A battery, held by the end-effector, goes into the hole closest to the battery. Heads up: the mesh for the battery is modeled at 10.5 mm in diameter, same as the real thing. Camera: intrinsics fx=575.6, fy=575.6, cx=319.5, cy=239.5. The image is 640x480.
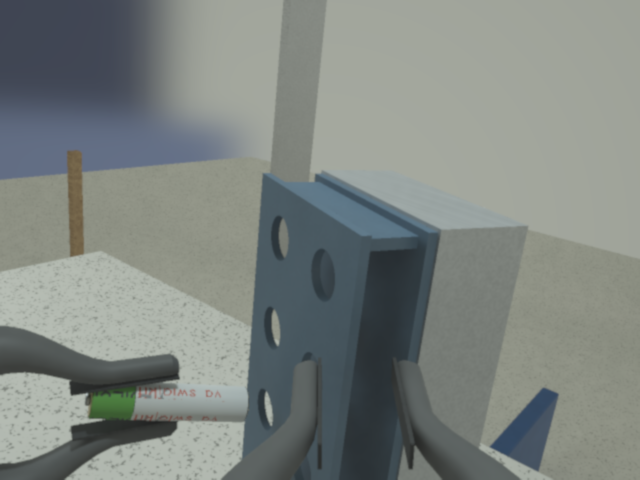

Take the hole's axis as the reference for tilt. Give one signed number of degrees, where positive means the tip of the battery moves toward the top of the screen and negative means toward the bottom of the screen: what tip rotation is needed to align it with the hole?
11
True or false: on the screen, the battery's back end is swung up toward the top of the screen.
True
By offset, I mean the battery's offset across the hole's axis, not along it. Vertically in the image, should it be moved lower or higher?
Lower
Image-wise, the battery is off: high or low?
High
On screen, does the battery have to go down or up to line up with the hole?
Down
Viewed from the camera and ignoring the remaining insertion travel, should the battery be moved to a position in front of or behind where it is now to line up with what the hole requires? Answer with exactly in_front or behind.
behind
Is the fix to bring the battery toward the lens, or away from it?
Away from the lens, 4.9 mm.
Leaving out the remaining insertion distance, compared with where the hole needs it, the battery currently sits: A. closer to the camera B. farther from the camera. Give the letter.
A
